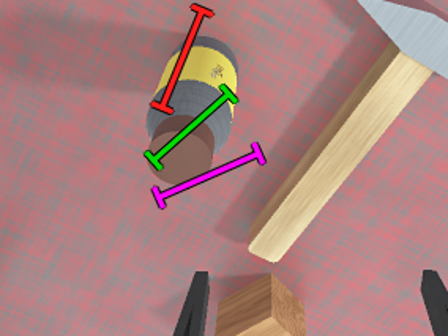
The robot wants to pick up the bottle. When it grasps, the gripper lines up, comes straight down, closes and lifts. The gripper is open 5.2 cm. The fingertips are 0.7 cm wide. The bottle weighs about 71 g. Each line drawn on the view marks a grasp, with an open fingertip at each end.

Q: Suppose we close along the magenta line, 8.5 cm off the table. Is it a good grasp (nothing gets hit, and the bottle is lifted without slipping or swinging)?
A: No.
